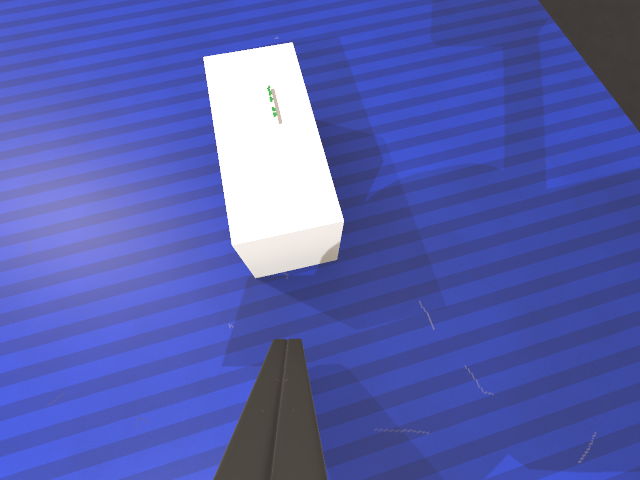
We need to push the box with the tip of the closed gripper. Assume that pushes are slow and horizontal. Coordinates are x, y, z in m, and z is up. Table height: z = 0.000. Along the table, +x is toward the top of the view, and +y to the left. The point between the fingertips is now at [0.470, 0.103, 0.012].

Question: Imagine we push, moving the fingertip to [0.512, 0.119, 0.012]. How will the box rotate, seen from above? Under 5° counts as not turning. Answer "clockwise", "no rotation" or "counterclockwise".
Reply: clockwise

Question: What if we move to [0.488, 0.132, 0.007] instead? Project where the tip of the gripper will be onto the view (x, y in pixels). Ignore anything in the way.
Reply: [220, 304]

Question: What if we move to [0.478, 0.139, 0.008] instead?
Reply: [201, 329]
